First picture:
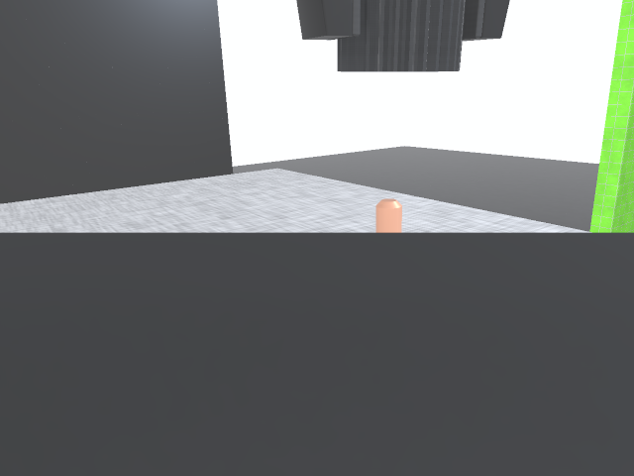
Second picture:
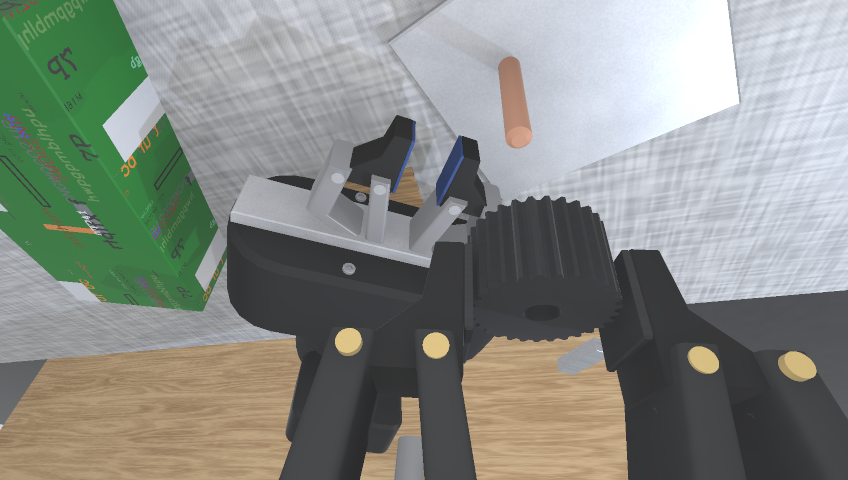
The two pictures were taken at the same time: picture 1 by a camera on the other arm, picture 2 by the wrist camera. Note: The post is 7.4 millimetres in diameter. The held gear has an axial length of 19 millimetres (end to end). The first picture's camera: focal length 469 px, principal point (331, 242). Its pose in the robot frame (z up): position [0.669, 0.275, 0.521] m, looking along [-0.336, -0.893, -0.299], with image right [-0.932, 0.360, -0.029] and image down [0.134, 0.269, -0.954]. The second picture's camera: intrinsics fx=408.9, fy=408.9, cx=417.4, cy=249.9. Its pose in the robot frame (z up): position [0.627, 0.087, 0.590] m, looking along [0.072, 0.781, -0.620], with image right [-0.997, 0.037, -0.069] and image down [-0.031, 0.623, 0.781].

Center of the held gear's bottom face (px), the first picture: (397, 71)
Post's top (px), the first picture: (389, 200)
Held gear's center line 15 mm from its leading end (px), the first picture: (400, 5)
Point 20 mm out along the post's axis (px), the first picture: (389, 127)
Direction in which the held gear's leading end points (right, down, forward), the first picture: [0.00, 0.93, 0.36]
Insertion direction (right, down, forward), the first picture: [0.03, 0.95, 0.30]
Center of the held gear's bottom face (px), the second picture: (533, 240)
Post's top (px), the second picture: (519, 141)
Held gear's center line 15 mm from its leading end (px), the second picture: (540, 296)
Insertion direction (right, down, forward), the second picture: [0.07, -0.78, 0.62]
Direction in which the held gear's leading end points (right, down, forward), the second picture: [0.06, -0.82, 0.57]
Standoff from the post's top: 34.1 mm
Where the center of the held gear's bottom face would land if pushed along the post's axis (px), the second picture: (520, 148)
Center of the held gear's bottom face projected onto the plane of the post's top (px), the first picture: (395, 201)
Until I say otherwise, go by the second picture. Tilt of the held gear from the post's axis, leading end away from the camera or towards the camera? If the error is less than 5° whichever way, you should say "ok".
ok
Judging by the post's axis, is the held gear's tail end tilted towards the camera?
No
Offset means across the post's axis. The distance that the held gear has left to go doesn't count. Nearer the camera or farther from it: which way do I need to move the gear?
Nearer the camera.
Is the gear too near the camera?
No
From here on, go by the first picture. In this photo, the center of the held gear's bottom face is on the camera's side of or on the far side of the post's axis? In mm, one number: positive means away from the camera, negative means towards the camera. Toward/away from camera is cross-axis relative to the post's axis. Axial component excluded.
-1.9
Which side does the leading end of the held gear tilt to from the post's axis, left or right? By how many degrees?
Left, 2°
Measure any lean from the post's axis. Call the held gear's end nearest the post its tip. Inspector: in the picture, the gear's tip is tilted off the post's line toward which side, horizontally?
Left
